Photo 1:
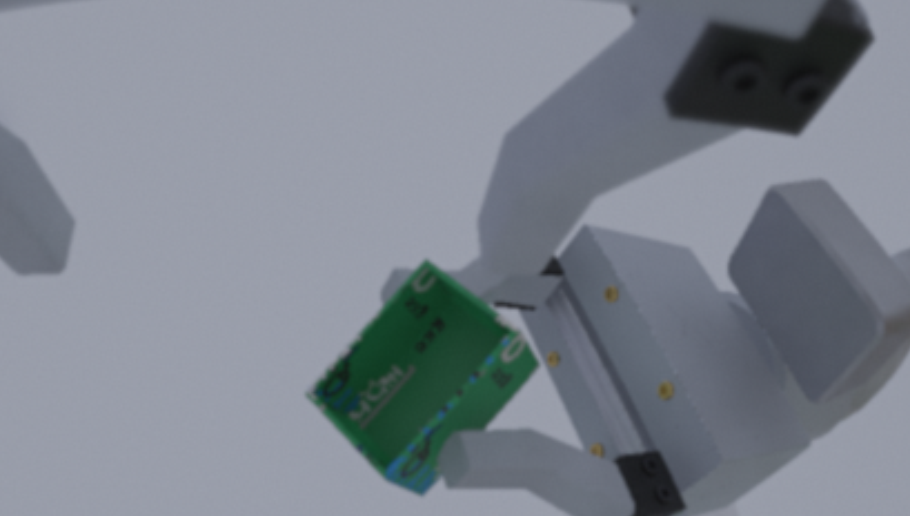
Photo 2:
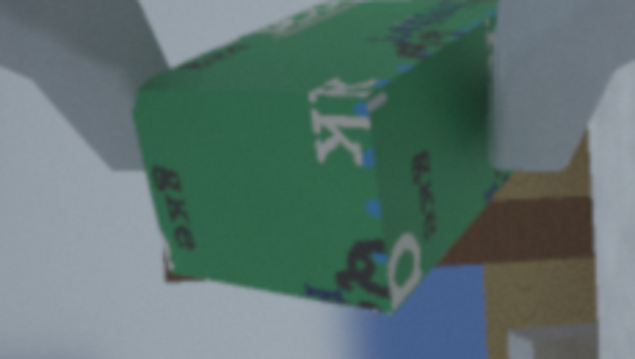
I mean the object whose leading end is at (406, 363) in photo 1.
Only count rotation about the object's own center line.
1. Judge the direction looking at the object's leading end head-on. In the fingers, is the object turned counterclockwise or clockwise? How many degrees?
Counterclockwise, 24 deg

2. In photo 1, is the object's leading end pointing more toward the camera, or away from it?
Toward
